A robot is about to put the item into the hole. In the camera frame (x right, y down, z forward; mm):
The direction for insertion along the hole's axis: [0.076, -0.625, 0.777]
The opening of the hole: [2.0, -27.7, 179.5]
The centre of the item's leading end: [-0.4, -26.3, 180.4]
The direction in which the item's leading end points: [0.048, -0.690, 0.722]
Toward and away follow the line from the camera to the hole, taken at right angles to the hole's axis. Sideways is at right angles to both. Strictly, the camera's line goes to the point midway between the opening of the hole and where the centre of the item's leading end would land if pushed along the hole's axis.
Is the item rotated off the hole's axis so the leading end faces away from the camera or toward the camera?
toward
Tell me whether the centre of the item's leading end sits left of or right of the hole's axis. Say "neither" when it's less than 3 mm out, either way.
neither
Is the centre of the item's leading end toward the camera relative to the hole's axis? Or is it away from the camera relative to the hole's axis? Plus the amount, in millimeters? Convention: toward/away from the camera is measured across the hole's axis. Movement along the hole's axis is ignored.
away, 2 mm
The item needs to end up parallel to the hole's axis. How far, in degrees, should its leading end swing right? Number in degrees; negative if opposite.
2
